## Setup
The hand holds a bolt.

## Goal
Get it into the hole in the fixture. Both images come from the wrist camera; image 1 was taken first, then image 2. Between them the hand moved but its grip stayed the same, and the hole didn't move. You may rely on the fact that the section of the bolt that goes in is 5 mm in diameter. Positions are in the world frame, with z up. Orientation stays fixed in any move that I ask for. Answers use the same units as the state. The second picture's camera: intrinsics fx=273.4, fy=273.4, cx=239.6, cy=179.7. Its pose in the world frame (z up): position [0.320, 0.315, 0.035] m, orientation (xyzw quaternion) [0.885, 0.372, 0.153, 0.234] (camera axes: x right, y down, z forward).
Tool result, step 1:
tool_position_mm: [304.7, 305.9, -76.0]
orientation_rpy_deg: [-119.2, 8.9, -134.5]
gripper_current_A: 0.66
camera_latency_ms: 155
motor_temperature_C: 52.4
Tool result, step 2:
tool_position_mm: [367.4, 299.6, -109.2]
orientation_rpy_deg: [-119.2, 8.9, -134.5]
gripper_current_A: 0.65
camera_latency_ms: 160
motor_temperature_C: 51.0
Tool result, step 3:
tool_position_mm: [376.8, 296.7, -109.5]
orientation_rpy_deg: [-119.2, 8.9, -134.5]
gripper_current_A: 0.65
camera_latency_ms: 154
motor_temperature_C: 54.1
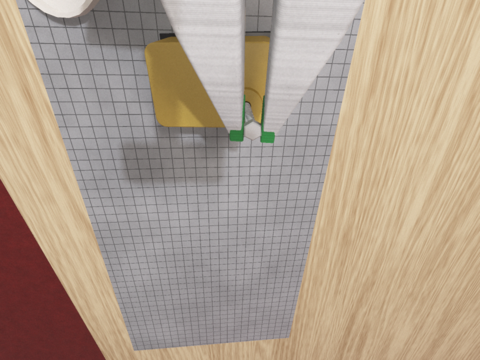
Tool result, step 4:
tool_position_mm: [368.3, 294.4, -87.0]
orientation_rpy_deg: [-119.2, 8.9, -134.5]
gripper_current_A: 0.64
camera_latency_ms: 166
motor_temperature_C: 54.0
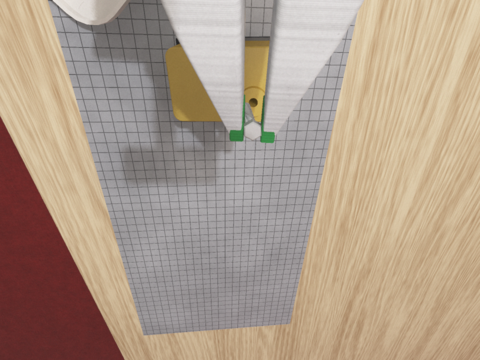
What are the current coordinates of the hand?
[368.3, 294.4, -87.0]
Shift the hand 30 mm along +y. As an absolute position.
[368.3, 324.4, -87.0]
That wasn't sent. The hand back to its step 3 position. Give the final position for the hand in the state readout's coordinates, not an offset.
[376.8, 296.7, -109.5]
